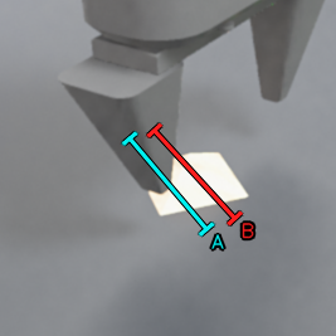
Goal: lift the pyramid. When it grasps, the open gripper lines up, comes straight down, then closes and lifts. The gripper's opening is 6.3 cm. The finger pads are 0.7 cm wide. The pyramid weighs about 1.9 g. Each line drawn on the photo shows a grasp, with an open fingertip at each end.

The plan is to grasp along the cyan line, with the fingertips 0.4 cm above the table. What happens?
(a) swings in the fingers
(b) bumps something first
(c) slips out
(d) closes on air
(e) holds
c
